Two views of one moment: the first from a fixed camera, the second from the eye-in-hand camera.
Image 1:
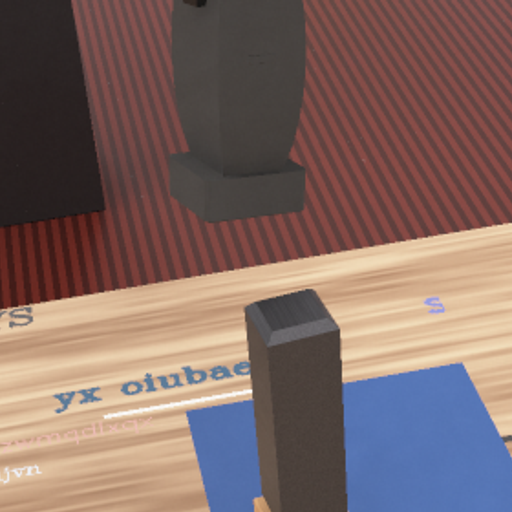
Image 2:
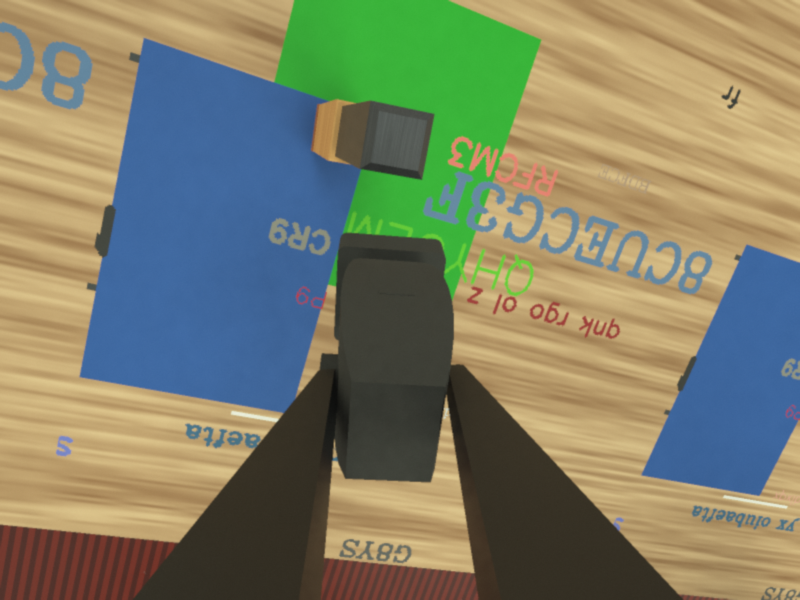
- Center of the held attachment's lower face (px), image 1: (235, 202)
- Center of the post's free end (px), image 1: (290, 309)
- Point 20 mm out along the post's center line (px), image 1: (285, 225)
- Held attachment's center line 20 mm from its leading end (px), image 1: (236, 111)
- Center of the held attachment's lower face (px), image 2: (387, 282)
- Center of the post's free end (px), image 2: (399, 141)
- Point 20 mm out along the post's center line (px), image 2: (420, 144)
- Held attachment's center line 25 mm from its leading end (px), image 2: (389, 334)
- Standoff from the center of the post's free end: 9 mm
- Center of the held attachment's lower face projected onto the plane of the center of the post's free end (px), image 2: (380, 272)
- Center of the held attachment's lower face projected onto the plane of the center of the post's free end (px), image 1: (239, 236)
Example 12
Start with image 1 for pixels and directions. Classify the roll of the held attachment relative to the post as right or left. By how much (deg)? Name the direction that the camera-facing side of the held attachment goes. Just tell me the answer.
7° right
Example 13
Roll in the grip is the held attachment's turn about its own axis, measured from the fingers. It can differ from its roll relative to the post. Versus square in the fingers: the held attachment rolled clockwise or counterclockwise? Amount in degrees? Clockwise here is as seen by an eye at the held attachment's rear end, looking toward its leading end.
7° clockwise
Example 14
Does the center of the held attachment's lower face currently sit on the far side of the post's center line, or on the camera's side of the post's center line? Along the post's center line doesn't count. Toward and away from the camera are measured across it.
Far side
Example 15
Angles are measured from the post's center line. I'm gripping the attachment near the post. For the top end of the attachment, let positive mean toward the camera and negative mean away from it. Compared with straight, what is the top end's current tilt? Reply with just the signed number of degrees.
-13
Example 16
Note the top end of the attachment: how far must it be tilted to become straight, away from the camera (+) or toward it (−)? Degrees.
-13°
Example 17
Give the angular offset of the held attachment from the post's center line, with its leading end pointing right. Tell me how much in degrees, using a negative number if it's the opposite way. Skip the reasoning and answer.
-5
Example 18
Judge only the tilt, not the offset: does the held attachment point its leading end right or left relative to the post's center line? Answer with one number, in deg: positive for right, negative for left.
-5
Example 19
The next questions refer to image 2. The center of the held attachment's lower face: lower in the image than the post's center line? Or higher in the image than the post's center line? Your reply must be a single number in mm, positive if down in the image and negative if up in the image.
+32
